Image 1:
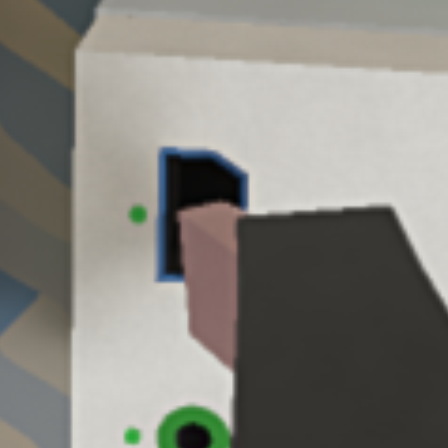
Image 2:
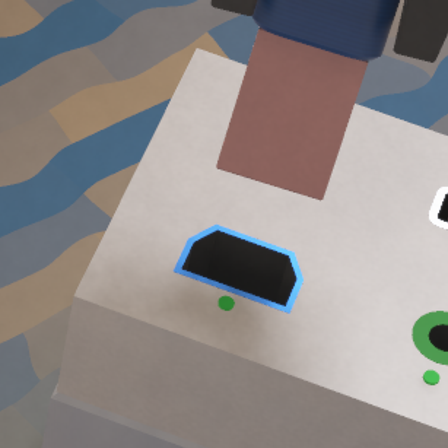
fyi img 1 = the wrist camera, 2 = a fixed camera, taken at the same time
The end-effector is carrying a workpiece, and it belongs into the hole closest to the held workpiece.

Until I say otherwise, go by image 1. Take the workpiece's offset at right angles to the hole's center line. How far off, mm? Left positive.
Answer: -2.6 mm

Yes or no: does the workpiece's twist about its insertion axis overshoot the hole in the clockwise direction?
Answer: No

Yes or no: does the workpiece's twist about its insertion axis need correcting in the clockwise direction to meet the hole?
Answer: Yes

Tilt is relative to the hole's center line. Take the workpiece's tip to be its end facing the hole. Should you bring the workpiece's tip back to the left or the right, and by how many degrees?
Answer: The right, 28°
